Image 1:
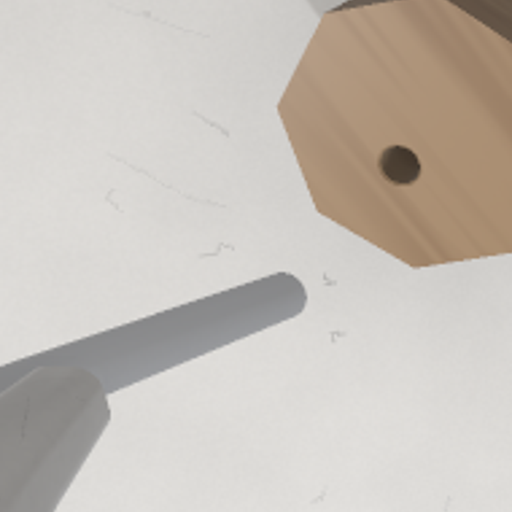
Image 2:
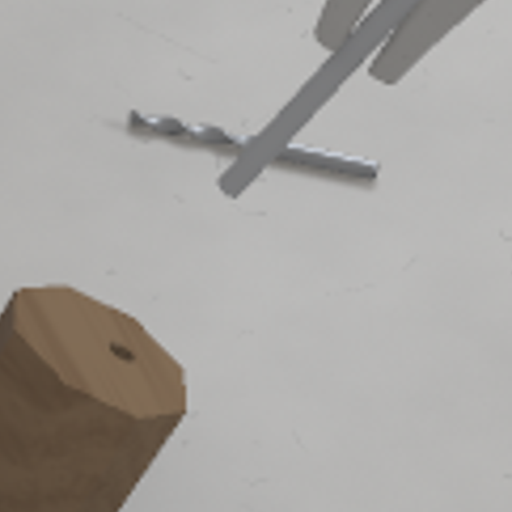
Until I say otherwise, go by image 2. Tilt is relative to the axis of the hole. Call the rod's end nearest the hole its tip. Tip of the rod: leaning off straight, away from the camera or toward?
Away

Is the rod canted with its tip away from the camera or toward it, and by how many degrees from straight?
Tip away from the camera, 13°

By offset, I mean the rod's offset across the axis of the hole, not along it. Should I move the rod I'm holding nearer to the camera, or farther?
I should move it nearer.

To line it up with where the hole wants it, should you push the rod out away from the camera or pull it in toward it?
Pull in

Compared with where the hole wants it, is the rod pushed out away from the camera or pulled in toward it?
Pushed out

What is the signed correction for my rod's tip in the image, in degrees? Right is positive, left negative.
8°
